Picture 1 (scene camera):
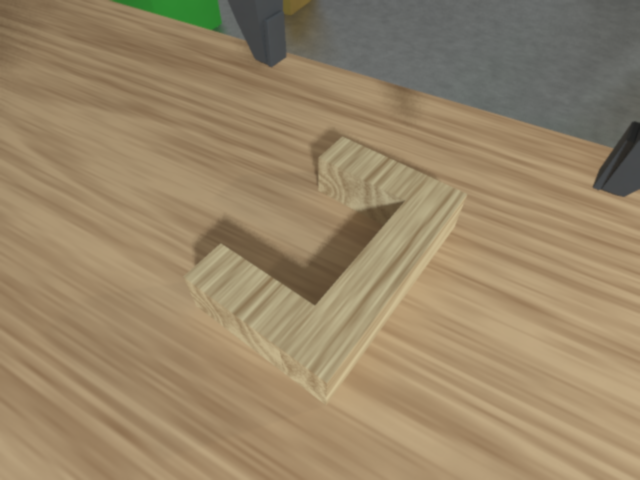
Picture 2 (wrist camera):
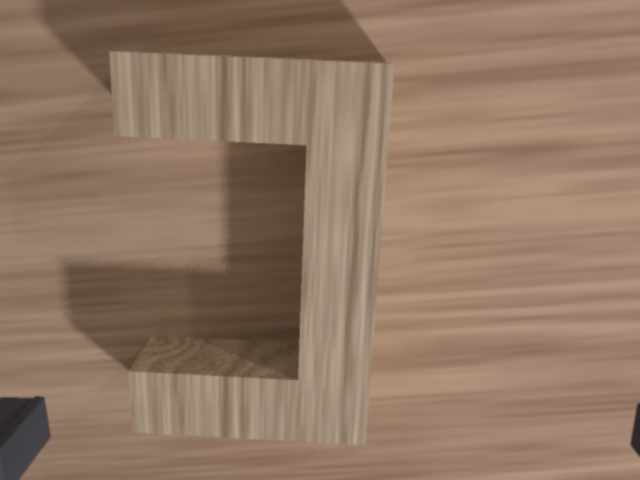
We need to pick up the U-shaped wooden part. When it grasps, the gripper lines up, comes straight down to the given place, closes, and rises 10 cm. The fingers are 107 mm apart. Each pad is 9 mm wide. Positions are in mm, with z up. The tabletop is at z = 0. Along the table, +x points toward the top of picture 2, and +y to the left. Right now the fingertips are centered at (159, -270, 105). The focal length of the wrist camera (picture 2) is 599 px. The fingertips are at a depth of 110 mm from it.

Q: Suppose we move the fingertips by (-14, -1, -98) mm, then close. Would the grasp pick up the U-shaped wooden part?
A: Yes.

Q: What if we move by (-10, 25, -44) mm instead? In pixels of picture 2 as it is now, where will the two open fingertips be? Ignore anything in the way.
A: (35, 352) and (445, 356)

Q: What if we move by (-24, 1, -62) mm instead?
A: (154, 365) and (517, 369)

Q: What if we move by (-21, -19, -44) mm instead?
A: (208, 391) and (615, 395)

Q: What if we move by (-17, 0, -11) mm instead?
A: (83, 456) and (594, 464)
